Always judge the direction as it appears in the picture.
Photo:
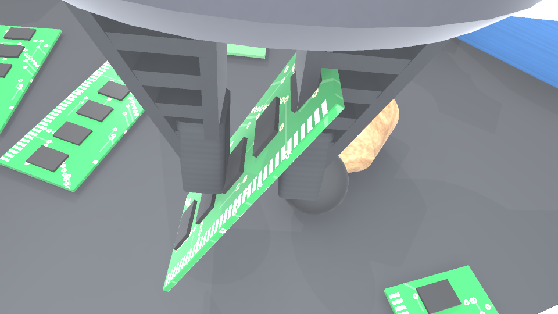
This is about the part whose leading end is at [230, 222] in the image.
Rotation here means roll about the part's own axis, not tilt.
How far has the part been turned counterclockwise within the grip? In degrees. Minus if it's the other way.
-28
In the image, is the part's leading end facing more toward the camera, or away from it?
toward
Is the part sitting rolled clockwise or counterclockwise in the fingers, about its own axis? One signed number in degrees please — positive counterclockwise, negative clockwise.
-28
